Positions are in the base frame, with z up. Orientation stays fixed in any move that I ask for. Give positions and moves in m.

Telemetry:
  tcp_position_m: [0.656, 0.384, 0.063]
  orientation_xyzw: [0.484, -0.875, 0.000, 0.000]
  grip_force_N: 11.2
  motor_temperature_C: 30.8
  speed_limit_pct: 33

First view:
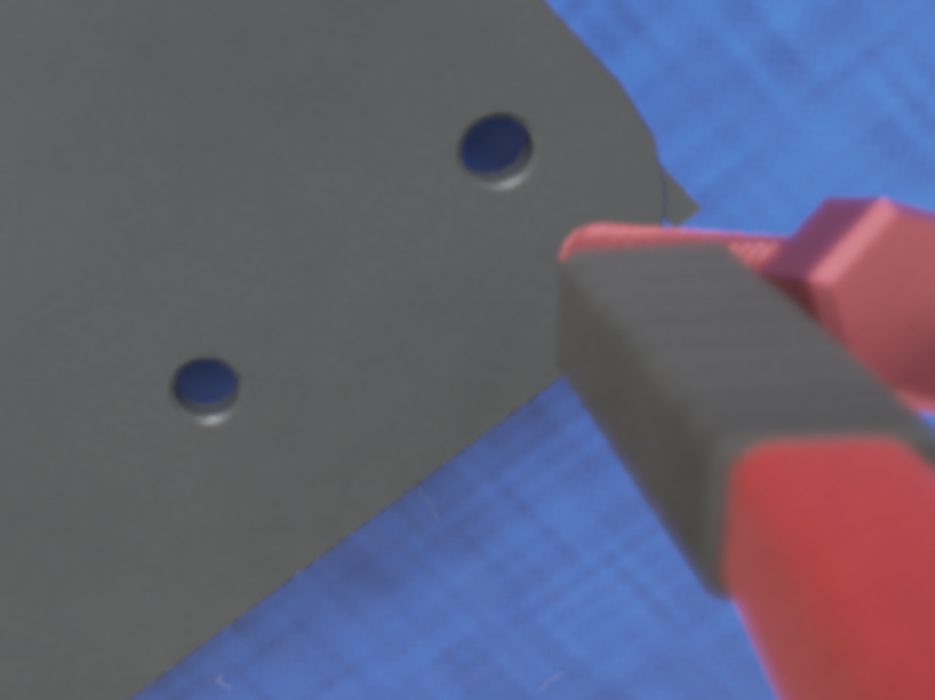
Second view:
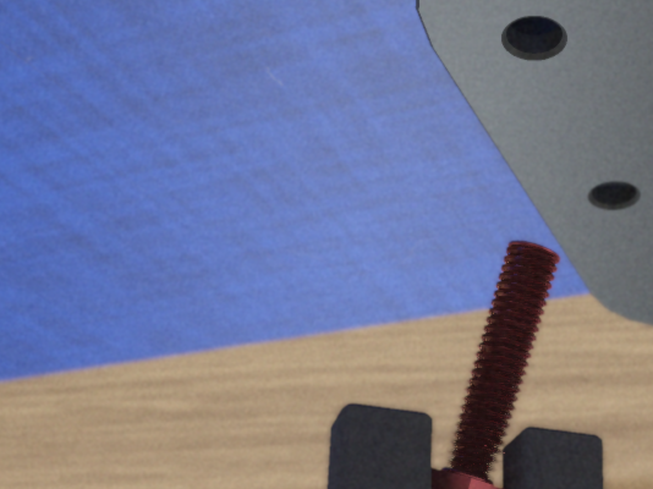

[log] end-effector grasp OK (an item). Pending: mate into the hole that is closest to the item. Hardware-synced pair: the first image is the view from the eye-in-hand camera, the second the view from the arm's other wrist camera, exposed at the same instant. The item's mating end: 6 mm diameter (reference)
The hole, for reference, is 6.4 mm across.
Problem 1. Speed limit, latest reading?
33%
